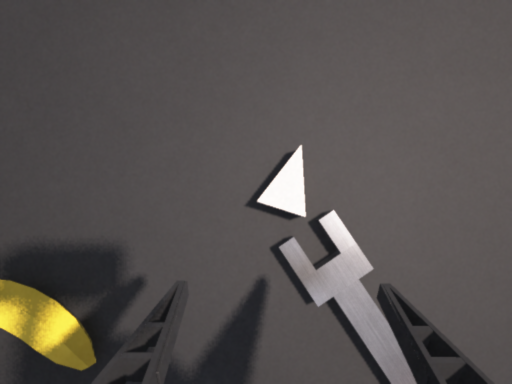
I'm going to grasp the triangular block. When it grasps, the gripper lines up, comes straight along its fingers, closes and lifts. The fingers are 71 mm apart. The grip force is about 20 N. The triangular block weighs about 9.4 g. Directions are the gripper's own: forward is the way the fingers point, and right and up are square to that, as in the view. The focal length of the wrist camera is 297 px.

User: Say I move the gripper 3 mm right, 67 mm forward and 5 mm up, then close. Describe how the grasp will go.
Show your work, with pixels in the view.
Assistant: Open fingertips: [217, 195] and [342, 197]
Their height above the table: 28 mm
Way in: clear.
Between the pads: nothing. They close 12 mm short of it.
Answer: The fingers miss it, and close on air.

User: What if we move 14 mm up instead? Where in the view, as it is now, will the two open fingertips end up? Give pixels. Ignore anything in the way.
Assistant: [184, 256] and [385, 259]

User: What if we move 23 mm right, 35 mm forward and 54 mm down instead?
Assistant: [250, 316] and [378, 318]
